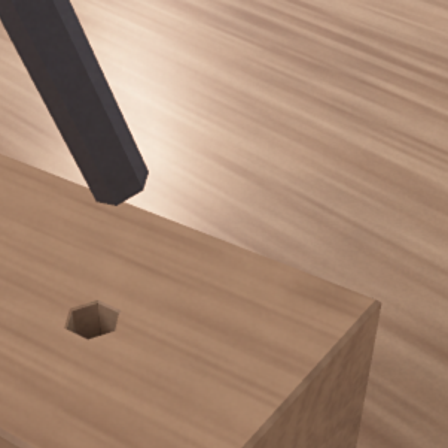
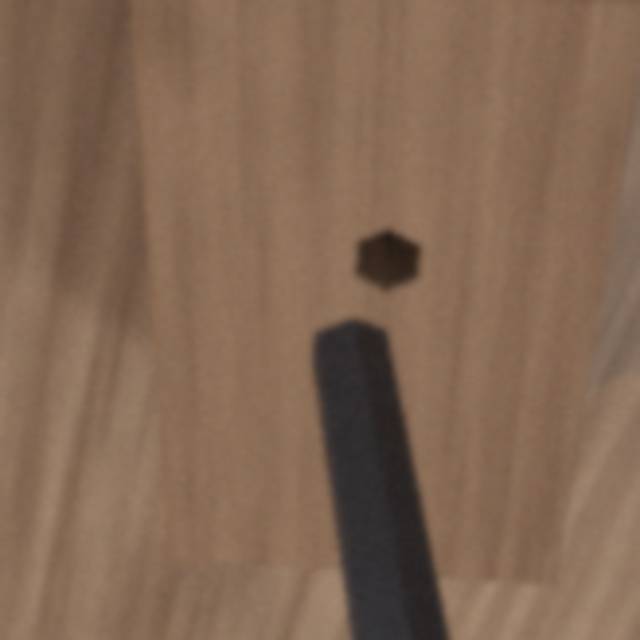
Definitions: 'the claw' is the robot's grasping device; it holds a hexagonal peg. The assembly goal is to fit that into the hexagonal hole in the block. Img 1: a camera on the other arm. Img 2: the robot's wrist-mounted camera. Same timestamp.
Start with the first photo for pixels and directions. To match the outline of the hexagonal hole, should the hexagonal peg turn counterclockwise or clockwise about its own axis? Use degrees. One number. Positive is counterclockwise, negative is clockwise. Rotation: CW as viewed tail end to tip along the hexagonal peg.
+4
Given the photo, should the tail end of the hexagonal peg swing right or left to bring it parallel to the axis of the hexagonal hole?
Right
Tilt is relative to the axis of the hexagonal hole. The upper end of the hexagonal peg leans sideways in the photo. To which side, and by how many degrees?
Left, 19°
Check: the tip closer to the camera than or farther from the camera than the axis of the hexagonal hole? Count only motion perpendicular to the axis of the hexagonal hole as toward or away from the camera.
Closer
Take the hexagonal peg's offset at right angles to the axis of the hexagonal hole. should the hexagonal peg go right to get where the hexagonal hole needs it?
no
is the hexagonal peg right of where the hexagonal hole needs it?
yes
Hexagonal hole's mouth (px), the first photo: (92, 319)
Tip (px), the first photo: (122, 186)
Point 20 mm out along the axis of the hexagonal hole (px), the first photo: (79, 217)
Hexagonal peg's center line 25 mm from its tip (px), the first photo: (43, 26)
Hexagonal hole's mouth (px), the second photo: (388, 261)
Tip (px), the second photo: (348, 343)
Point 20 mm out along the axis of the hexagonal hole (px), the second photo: (381, 359)
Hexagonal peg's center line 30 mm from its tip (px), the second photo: (396, 618)
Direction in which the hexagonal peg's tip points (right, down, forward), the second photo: [-0.14, -0.69, 0.71]
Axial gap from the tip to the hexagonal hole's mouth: 2.54 cm
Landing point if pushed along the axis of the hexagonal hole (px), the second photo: (362, 218)
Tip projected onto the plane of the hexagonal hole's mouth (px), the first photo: (134, 321)
